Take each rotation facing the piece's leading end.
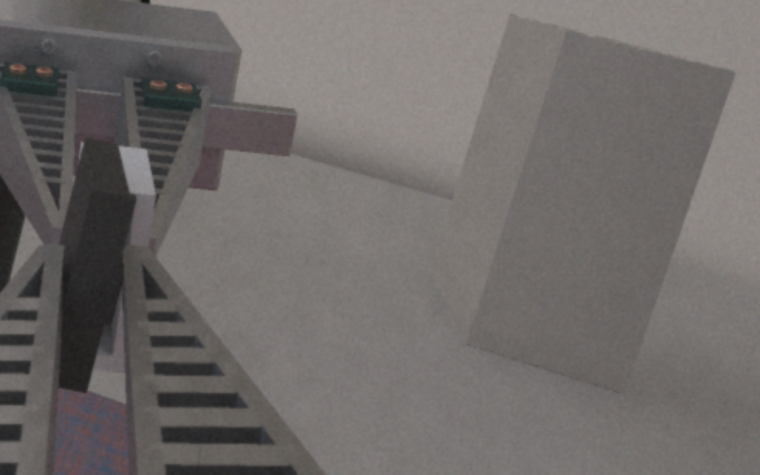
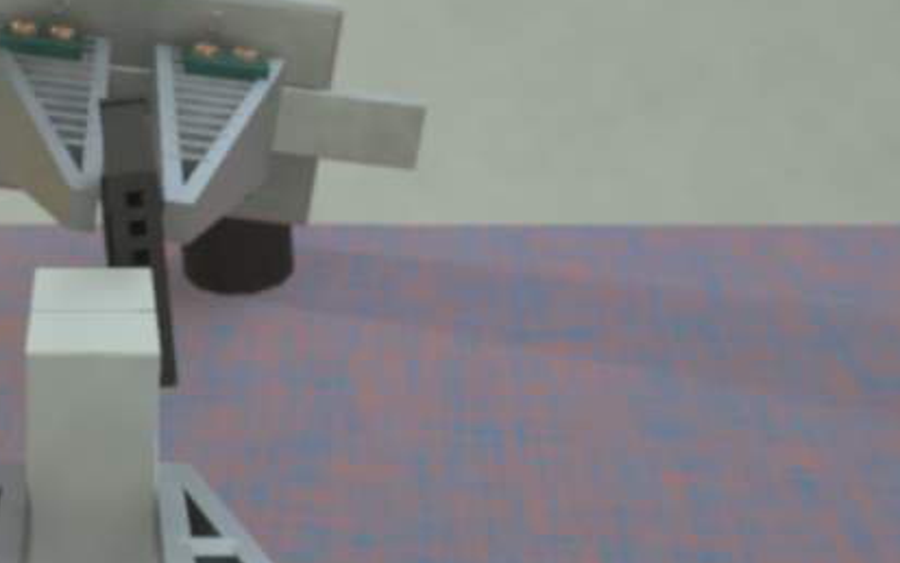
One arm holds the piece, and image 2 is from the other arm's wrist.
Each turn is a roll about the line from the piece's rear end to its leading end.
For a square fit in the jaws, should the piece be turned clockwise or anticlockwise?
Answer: Clockwise
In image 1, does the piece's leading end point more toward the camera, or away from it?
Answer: Away
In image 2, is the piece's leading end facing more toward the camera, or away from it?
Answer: Toward
